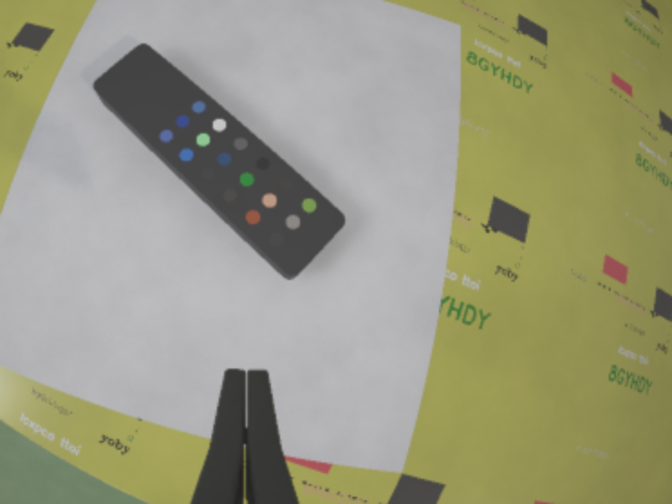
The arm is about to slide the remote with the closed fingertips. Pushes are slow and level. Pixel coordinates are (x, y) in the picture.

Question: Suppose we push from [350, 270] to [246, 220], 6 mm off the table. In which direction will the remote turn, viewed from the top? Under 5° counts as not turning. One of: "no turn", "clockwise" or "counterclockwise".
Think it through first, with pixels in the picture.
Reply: In the picture, it goes mostly left.
The center of mass is at [209, 150].
The push's line passes below the center of mass.
Pushing left, below the center of mass, turns it clockwise.
Answer: clockwise
